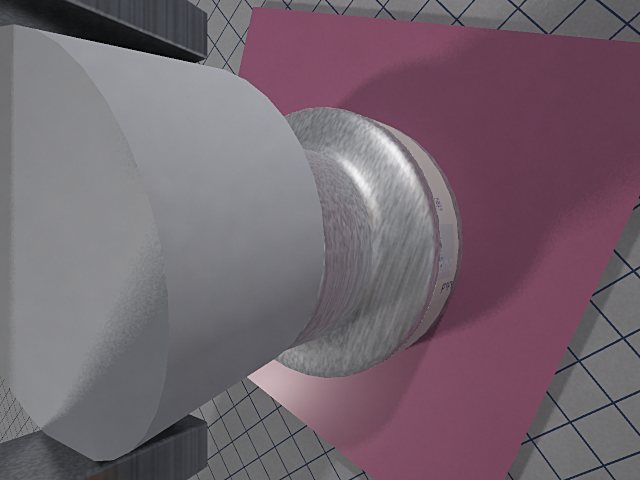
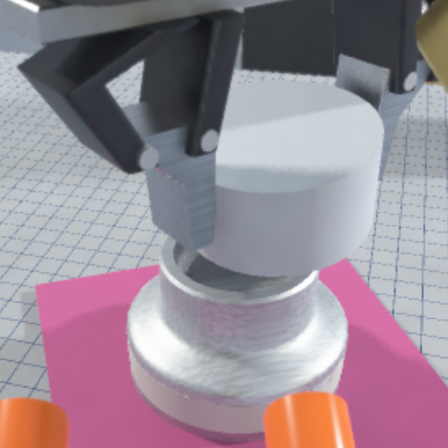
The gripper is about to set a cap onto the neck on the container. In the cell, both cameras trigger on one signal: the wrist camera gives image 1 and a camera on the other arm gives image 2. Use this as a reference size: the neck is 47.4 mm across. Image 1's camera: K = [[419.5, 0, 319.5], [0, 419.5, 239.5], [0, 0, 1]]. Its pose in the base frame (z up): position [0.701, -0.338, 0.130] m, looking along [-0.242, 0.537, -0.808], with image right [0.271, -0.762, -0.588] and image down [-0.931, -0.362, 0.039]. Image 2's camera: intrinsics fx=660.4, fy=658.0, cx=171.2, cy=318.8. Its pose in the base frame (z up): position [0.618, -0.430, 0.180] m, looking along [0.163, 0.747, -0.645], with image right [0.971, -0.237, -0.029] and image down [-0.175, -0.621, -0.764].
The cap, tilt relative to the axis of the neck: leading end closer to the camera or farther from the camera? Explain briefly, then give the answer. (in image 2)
If it were straight, the cap would be seen about 59° from end-on
It's seen about 52° from end-on
Its tail end leans 59 - 52 = 7° closer to the camera, so its leading end points farther from the camera
Answer: Farther

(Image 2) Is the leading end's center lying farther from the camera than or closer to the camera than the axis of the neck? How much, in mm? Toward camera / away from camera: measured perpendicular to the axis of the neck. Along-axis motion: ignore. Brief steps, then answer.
Image 2: leading end at [276, 213], neck at [239, 251]
Image 1: leading end at [198, 226], neck at [231, 249]
Let g be the gap along the axis, d the offset away from image 2's camera, and s the offset to the right in image 2
s ≈ 9.8 mm
In image 2 it looks 10.7 mm out along the axis: 0.83 g + 0.56 d - 0.02 s = 10.7
In image 1 it looks -4.3 mm across the axis (down is positive): -0.72 d - 0.69 s = -4.3
Solving: g = 15.4 mm, d = -3.4 mm
Answer: 3.4 mm closer
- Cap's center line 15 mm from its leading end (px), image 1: [114, 242]
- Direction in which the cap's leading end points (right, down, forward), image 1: [0.55, -0.18, 0.82]
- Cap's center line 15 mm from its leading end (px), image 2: [275, 167]
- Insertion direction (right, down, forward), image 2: [0.03, 0.76, 0.64]
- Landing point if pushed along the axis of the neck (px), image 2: [272, 260]
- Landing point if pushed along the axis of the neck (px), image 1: [262, 225]

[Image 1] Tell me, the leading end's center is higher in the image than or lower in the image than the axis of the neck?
Higher

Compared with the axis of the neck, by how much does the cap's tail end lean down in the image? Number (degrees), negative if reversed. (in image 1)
8

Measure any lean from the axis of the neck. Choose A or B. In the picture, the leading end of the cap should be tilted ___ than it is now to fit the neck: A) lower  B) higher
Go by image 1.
A

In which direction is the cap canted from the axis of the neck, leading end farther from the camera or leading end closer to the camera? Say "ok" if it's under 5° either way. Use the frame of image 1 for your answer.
ok

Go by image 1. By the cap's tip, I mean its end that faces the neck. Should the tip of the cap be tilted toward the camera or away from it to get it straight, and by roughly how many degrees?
Toward the camera, 2°
